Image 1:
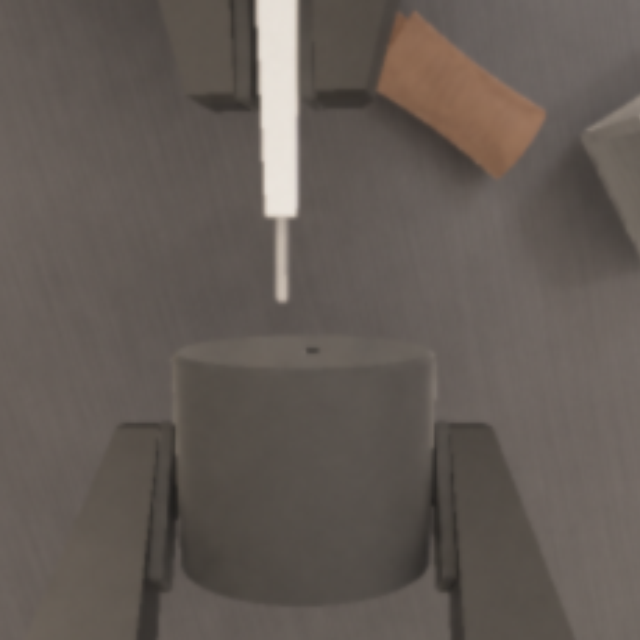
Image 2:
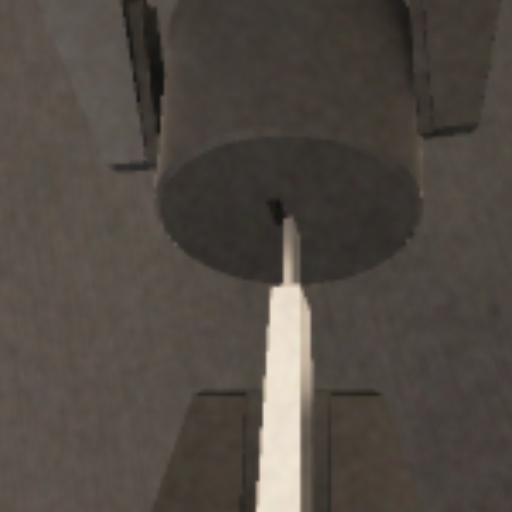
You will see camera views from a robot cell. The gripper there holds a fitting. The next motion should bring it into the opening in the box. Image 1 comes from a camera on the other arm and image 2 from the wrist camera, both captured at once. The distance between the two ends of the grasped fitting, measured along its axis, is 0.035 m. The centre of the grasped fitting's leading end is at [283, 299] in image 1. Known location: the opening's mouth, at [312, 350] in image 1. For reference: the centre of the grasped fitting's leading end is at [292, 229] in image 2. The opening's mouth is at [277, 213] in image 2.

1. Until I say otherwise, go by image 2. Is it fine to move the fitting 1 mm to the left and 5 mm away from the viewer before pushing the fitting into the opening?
Yes. It's already straight, so go ahead.
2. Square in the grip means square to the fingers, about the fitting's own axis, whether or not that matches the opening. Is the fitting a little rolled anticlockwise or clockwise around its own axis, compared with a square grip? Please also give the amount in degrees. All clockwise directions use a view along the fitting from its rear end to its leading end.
Can't tell exactly from this view: probably between 8 degrees clockwise and 28 degrees anticlockwise. A closer look or another angle would help.
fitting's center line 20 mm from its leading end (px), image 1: [279, 59]
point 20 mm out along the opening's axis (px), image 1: [311, 131]
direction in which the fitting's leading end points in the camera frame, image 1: [0.00, 0.97, 0.24]
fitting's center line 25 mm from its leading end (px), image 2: [287, 497]
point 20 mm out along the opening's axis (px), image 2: [272, 405]
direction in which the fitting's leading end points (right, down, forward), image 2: [0.01, -0.91, 0.41]
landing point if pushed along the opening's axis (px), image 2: [293, 180]
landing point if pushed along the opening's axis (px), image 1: [283, 357]
